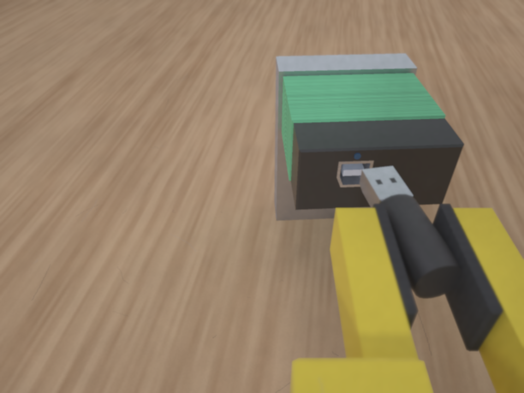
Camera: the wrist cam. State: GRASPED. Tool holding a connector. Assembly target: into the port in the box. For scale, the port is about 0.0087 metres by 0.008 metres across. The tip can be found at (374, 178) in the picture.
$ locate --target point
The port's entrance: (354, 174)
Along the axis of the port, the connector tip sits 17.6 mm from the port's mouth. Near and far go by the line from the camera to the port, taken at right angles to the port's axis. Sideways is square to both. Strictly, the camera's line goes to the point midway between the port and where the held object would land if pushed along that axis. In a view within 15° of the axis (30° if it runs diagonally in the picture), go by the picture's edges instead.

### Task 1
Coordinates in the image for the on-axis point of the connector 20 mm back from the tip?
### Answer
(409, 234)

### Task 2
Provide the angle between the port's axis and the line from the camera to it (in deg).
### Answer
40

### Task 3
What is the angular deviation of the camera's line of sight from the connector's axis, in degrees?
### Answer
45

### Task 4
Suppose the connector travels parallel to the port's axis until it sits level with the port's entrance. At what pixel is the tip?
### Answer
(358, 140)

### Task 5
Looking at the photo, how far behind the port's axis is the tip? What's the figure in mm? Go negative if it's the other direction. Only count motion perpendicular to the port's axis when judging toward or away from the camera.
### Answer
-11

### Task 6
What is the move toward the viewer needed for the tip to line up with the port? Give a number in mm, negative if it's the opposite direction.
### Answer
-11

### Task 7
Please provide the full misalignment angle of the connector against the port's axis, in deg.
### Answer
7
